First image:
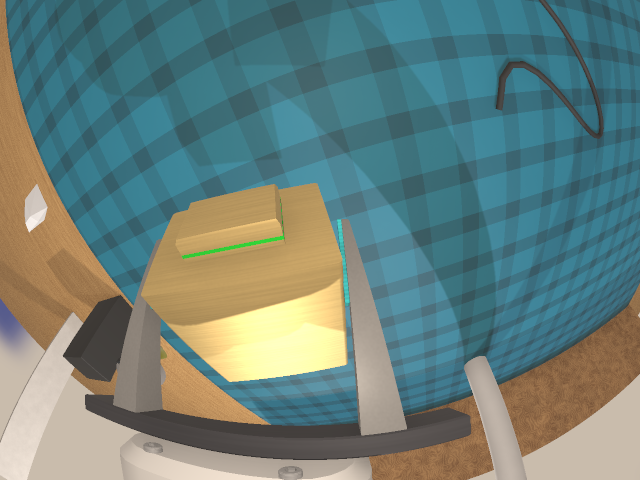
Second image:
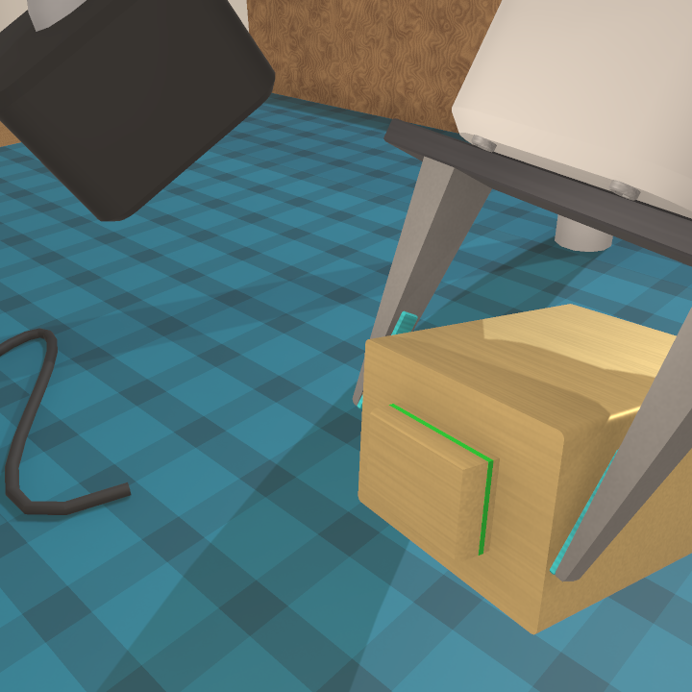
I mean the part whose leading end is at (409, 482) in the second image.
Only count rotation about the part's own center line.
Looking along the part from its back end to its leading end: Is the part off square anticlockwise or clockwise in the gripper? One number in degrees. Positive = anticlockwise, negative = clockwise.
-8.3
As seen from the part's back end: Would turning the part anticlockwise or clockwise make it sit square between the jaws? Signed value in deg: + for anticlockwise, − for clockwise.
8.3
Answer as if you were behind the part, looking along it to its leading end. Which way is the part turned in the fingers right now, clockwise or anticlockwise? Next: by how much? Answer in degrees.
8.3 degrees clockwise
